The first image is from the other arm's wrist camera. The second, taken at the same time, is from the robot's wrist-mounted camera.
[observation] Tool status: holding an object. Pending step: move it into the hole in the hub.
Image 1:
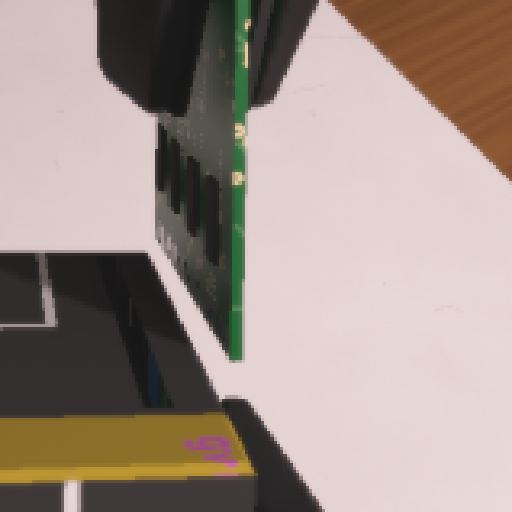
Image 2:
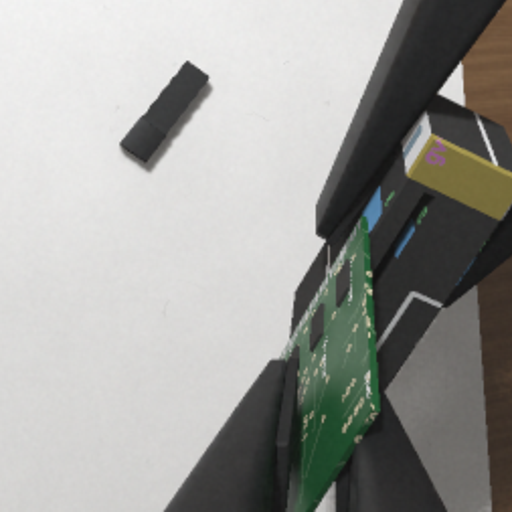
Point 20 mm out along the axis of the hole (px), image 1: [133, 171]
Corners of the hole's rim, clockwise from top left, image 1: [96, 256], [116, 256], [173, 408], [144, 408]
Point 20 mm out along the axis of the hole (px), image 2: [373, 341]
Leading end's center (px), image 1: [190, 288]
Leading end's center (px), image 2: [313, 304]
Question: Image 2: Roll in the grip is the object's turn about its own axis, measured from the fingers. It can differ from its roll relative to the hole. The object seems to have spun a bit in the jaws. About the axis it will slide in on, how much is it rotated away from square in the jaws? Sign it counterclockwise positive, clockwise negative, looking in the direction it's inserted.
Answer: -24°
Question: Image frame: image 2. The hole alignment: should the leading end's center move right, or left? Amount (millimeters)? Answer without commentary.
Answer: Right, 15.3 mm
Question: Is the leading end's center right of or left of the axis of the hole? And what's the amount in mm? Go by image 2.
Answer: Left, 15.3 mm
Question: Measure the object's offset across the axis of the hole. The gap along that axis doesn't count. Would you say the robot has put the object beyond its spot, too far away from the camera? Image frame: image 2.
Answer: Yes
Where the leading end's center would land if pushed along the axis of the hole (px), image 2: [313, 303]
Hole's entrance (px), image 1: [127, 317]
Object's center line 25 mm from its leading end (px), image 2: [309, 378]
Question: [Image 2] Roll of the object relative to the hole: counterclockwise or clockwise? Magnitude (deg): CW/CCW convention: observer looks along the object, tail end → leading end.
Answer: Counterclockwise, 1°
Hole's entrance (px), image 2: [371, 285]
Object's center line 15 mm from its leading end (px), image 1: [192, 187]
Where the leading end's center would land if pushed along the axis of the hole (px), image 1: [190, 290]
